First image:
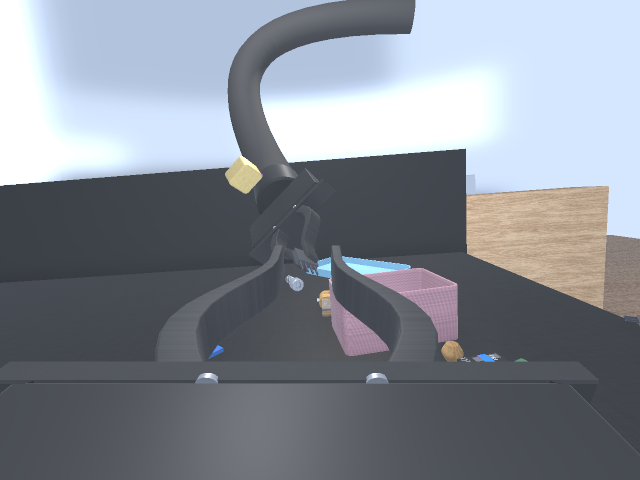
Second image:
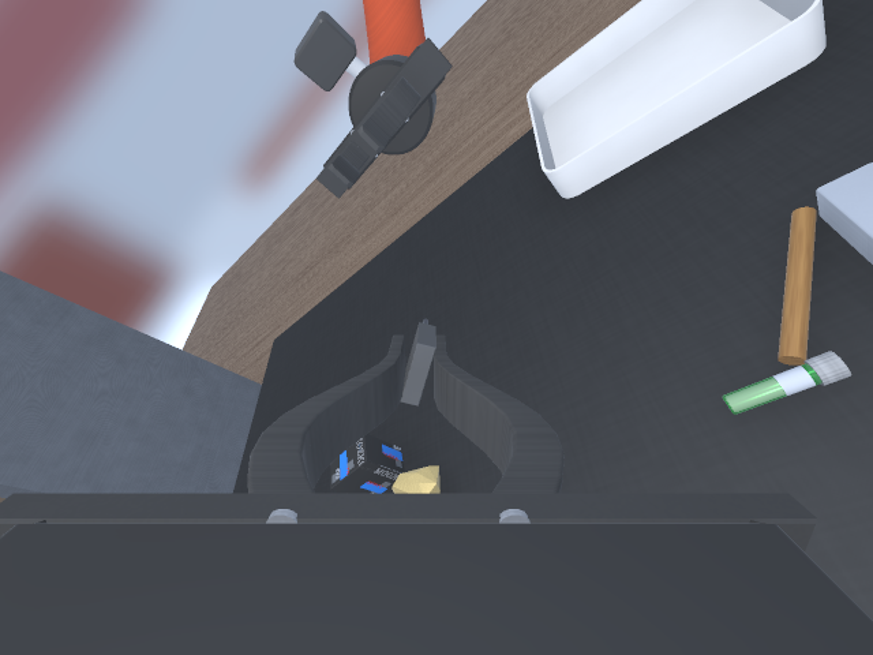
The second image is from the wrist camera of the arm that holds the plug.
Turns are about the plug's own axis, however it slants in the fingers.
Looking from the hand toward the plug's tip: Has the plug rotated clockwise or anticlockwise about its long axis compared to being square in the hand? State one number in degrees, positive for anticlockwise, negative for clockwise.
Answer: -15.8

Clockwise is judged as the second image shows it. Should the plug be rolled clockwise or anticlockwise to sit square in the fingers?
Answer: Anticlockwise

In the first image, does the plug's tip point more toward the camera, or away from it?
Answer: Toward

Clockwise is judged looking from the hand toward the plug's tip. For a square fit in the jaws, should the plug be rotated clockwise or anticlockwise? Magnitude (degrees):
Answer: 15.8° anticlockwise

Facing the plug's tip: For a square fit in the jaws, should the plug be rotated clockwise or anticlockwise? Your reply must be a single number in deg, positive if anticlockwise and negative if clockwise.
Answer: -15.8
